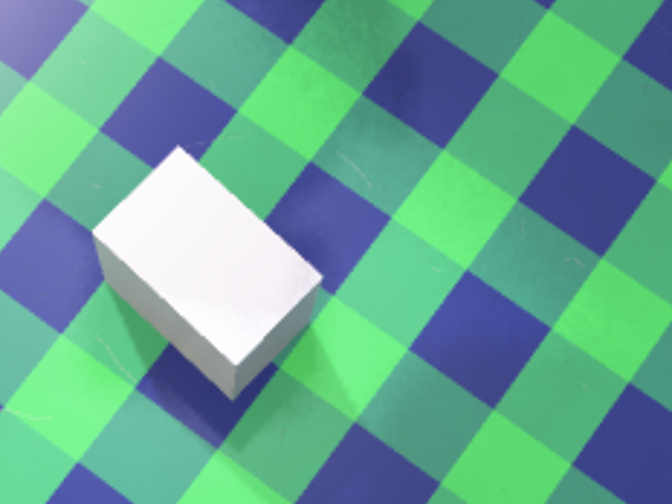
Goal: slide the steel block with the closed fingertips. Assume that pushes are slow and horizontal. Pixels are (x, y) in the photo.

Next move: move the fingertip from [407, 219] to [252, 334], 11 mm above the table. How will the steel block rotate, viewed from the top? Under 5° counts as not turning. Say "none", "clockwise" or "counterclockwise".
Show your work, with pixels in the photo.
In the photo, it goes mostly left.
The center of mass is at [206, 279]. Projected to the push's height, it's at [206, 288].
The push's line passes below the center of mass.
Pushing left, below the center of mass, turns it clockwise.
Answer: clockwise
